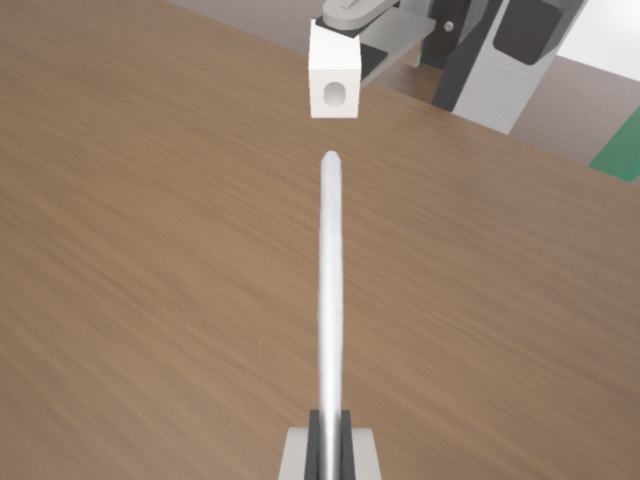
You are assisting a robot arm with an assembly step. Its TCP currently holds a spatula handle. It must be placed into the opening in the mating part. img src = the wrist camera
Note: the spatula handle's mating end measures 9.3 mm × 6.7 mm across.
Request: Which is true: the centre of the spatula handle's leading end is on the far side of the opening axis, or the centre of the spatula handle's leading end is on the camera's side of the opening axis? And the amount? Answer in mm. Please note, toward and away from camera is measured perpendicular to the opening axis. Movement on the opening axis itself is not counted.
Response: Camera's side, 2.7 mm
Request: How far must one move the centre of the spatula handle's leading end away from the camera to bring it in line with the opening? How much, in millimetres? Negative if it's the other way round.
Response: 2.7
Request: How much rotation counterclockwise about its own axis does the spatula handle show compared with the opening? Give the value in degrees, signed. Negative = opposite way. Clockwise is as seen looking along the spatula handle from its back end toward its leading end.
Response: 0
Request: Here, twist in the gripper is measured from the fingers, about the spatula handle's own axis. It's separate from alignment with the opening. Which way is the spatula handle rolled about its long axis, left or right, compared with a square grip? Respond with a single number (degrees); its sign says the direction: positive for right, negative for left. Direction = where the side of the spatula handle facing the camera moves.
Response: 0
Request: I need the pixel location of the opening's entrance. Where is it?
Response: (334, 94)
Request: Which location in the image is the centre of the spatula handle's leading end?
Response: (331, 156)
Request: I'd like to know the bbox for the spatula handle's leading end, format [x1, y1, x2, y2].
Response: [325, 150, 337, 162]
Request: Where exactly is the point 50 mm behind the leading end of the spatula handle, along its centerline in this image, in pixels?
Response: (330, 289)
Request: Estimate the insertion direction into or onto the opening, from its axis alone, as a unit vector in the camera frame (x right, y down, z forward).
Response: [0.01, -0.86, 0.51]
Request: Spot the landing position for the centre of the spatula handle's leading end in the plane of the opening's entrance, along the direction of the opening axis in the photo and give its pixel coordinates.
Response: (331, 89)
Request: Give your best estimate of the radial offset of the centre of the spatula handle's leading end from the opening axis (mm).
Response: 2.9 mm
